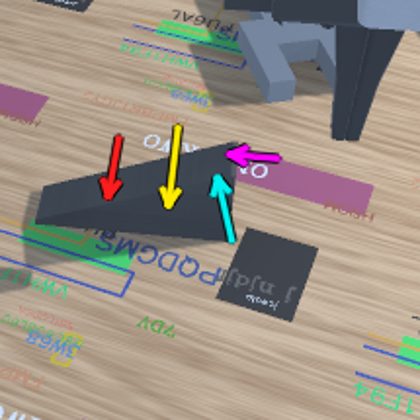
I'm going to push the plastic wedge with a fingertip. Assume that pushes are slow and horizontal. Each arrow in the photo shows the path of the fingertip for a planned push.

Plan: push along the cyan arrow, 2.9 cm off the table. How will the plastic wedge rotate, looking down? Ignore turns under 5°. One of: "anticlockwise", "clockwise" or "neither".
anticlockwise
